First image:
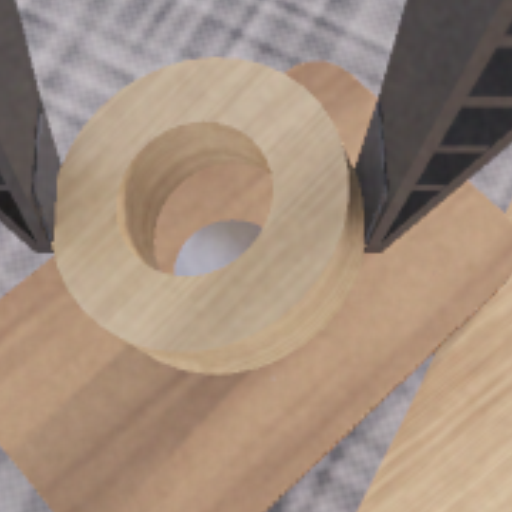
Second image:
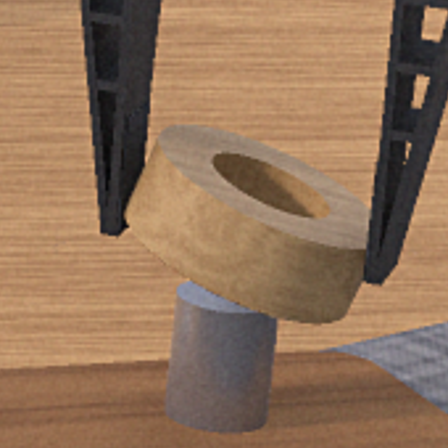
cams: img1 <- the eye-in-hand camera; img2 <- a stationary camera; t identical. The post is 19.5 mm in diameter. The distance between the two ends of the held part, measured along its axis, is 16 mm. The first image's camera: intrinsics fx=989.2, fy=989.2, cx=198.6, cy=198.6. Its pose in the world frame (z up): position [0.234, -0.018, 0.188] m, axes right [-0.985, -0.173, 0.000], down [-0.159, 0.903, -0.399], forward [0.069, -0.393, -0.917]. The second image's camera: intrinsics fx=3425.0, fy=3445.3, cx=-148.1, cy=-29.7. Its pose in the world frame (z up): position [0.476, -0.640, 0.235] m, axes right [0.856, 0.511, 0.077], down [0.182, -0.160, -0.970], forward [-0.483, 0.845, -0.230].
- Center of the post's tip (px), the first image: [233, 274]
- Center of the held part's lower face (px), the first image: [224, 232]
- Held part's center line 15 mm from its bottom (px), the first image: [194, 199]
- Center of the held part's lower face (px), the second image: [236, 260]
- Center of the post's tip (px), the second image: [228, 295]
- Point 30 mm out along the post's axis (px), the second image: [244, 141]
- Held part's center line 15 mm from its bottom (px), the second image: [268, 189]
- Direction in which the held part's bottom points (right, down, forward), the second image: [-0.37, 0.88, 0.29]
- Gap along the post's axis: 8.4 mm
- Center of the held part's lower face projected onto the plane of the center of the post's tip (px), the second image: [231, 303]
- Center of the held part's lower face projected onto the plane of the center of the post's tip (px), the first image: [223, 251]
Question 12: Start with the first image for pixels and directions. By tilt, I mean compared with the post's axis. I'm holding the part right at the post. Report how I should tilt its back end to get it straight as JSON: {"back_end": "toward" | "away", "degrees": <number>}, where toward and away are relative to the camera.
{"back_end": "away", "degrees": 4}
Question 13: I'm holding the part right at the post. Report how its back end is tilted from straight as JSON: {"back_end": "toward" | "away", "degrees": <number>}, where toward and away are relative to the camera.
{"back_end": "toward", "degrees": 4}
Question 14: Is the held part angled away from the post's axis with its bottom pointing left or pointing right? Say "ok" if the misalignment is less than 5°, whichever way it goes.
Right
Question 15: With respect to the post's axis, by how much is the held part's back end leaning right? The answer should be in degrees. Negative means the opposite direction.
-18
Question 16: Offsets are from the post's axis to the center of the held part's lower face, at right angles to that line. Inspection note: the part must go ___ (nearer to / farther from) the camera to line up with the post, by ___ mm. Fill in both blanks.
Nearer to, 3.9 mm
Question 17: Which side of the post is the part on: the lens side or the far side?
the far side
